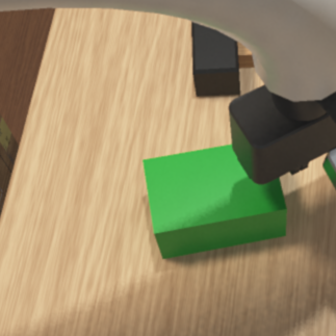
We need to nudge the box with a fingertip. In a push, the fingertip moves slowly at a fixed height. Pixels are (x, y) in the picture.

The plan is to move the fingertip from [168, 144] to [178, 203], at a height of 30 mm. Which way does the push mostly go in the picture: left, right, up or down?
down

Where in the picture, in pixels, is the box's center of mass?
[215, 198]

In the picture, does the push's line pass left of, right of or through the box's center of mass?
Left of it

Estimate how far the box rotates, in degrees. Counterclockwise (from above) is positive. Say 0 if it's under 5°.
30
